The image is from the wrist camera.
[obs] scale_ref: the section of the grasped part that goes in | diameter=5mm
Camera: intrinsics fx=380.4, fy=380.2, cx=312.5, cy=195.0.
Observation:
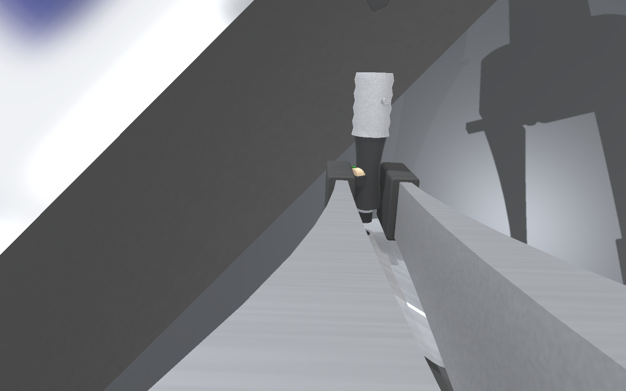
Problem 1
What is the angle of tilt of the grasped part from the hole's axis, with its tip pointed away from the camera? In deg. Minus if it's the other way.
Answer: 0
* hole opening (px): (361, 232)
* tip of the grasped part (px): (364, 220)
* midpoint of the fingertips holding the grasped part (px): (363, 189)
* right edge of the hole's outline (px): (369, 233)
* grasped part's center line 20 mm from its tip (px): (368, 160)
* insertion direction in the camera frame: [-0.02, 0.96, 0.29]
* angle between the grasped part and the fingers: 90°
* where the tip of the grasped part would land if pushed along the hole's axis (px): (363, 230)
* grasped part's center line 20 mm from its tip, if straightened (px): (368, 160)
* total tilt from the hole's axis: 0°
